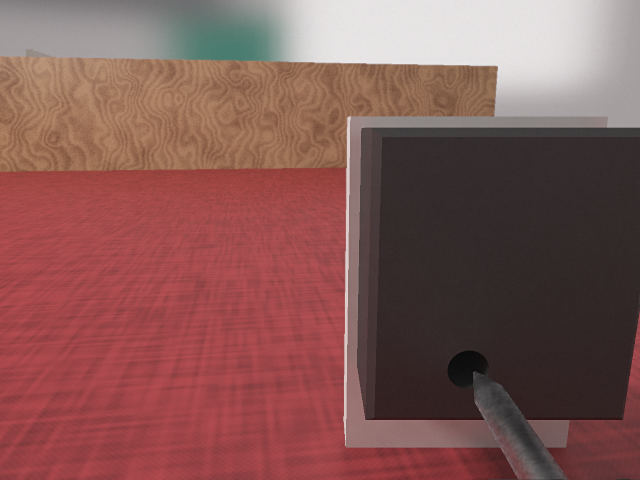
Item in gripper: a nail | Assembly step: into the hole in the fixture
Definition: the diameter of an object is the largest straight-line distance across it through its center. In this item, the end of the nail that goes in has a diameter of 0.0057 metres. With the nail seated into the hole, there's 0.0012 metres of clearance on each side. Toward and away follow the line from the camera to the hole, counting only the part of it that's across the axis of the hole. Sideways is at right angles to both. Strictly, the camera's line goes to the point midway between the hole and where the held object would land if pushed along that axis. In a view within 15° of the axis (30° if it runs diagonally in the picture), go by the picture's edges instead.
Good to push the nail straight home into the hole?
Yes. It's lined up and straight, so slide it straight in.

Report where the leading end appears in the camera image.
(475, 373)

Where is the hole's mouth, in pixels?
(468, 369)

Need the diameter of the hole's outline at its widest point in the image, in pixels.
42 px

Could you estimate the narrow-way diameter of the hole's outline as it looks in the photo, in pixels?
37 px

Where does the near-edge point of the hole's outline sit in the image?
(458, 353)

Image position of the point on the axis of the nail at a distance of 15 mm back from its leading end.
(504, 418)

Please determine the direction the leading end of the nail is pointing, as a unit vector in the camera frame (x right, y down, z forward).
[0.00, -0.22, 0.97]

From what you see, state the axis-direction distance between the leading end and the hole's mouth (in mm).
1.3 mm

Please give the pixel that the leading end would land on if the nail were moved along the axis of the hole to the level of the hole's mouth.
(473, 370)
